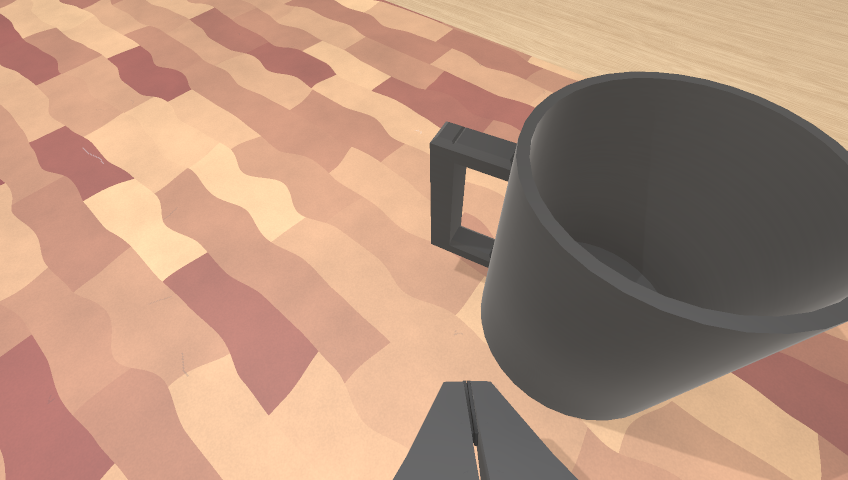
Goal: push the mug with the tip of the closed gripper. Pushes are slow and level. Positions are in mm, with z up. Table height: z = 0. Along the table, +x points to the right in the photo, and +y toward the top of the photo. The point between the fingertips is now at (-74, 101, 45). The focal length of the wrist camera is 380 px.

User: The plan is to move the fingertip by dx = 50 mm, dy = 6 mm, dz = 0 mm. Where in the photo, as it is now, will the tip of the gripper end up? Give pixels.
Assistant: (630, 366)

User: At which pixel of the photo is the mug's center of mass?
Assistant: (592, 268)

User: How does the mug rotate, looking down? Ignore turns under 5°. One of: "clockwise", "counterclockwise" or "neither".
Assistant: counterclockwise

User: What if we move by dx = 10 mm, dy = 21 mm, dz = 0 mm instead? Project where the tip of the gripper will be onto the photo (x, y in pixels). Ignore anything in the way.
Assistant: (492, 317)

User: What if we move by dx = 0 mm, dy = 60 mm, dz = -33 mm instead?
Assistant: (453, 267)

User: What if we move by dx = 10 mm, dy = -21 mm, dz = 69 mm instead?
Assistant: (602, 423)

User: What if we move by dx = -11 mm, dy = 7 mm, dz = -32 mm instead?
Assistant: (431, 388)

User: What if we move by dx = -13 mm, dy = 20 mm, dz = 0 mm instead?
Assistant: (421, 323)

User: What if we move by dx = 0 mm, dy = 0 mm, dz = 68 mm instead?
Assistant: (497, 272)
